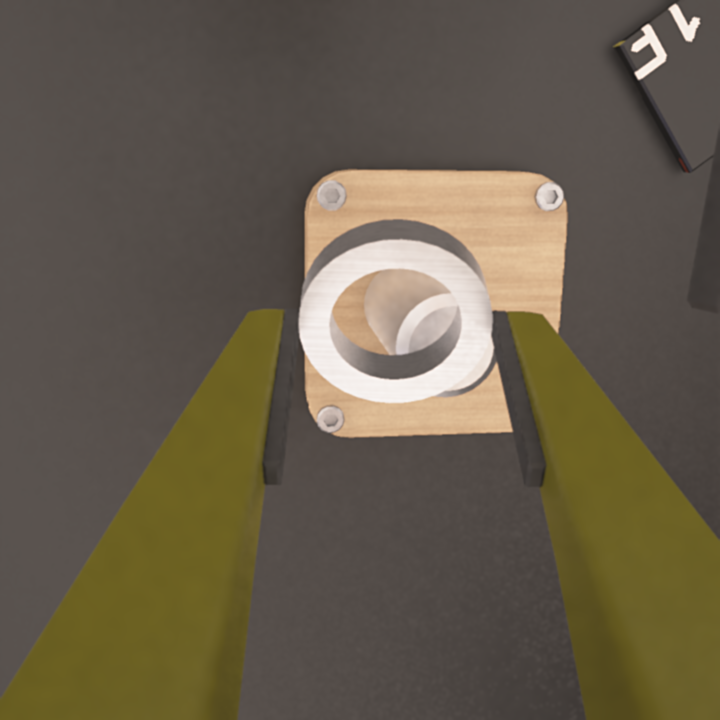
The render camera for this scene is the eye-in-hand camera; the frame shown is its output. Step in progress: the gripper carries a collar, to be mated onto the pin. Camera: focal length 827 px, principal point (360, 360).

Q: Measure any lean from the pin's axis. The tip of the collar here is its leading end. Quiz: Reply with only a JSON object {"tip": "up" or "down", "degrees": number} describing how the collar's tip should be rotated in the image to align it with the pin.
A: {"tip": "down", "degrees": 20.4}
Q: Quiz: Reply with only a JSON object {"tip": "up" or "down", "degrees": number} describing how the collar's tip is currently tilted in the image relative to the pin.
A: {"tip": "up", "degrees": 20.4}
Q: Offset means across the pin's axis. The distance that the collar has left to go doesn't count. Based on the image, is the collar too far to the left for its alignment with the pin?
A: Yes
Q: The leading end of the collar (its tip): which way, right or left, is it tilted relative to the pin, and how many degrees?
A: Right, 7.6°
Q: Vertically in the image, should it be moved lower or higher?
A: Lower
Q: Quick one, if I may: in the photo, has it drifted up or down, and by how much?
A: Up, 10.6 mm
